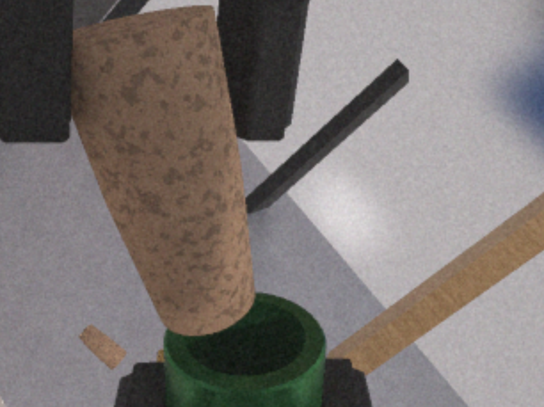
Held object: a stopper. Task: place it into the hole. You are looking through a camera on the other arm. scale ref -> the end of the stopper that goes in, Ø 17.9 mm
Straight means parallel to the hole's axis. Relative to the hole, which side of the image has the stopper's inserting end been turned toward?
Right
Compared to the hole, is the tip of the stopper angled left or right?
Right.
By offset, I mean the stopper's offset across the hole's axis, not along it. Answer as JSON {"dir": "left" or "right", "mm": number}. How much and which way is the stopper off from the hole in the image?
{"dir": "left", "mm": 6}
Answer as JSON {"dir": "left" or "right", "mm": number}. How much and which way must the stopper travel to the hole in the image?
{"dir": "right", "mm": 6}
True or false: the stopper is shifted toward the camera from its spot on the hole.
False
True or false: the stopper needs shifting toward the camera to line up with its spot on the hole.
True
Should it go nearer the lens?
Yes
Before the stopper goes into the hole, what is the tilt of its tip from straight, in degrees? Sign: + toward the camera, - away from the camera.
-7°
